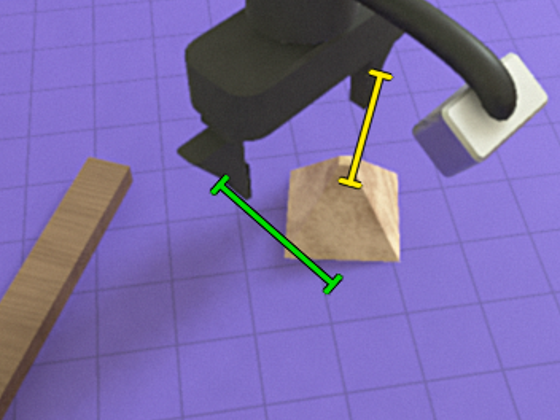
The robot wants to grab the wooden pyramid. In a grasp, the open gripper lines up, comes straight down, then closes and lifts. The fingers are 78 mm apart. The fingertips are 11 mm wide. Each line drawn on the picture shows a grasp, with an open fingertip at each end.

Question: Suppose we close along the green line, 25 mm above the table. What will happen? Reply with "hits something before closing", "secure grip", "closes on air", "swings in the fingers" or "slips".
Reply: closes on air
